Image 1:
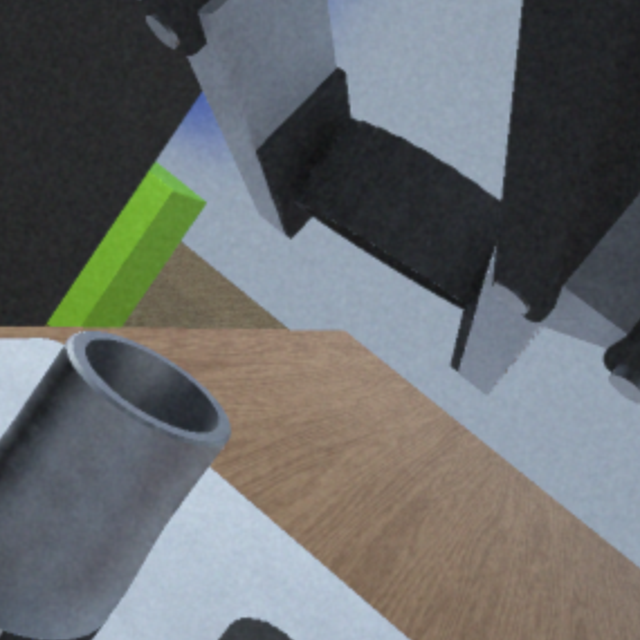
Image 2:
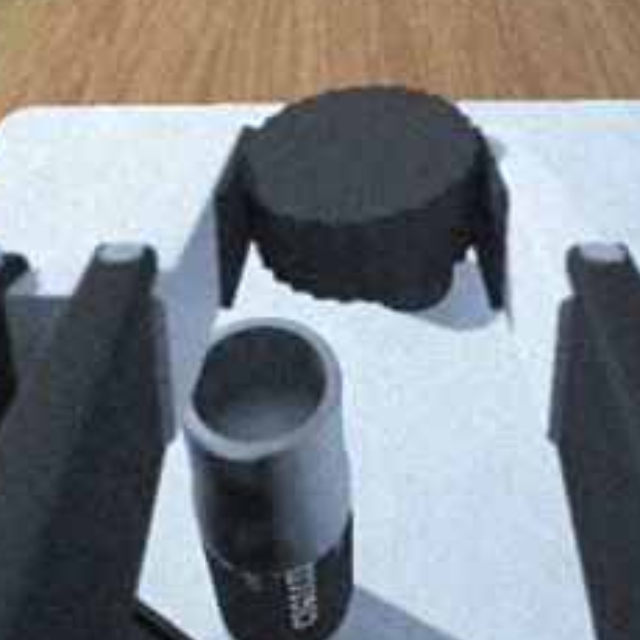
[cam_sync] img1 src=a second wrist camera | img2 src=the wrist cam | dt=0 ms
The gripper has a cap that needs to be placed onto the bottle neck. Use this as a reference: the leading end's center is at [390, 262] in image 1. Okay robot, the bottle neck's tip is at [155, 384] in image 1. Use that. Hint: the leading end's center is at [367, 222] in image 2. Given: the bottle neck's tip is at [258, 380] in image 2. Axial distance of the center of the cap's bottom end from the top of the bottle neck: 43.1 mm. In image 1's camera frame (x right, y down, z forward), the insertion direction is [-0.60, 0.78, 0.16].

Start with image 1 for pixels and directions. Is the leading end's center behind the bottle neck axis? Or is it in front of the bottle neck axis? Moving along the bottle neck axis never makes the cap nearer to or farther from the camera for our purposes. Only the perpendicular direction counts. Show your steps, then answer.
Image 1: leading end at [390, 262], bottle neck at [155, 384]
Image 2: leading end at [367, 222], bottle neck at [258, 380]
Let g be the gap along the axis, d the offset away from image 1's camera, and s the offset to the right in image 1
s ≈ 20.1 mm
In image 1 it looks 37.5 mm out along the axis: 0.94 g + 0.35 d - 0.03 s = 37.5
In image 2 it looks 21.6 mm out along the axis: 0.58 g + 0.81 d + 0.1 s = 21.6
Solving: g = 43.0 mm, d = -6.6 mm
Final answer: in front
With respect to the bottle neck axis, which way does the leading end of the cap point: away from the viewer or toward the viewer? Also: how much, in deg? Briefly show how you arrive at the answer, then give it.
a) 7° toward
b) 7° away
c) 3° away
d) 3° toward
If it were straight, the cap would be seen about 86° from end-on
It's seen about 93° from end-on
Its upper end leans 93 - 86 = 7° away from the viewer, so its leading end points toward the viewer
Final answer: a
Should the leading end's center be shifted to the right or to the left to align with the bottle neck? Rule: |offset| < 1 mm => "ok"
left
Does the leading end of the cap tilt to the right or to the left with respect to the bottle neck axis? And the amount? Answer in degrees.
5° right
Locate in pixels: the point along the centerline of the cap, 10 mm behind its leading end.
[422, 210]
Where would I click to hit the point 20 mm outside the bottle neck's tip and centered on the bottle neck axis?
[218, 295]
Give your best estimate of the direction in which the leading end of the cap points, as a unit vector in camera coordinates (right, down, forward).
[-0.52, 0.85, 0.05]
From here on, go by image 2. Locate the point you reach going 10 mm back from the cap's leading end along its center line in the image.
[360, 172]
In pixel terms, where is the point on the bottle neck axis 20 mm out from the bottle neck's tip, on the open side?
[250, 314]
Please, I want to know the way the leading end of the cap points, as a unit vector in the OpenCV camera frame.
[0.12, 0.83, 0.55]
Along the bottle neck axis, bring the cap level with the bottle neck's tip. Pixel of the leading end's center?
[366, 379]
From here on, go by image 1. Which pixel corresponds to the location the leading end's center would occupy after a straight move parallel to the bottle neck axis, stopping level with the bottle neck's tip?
[242, 460]
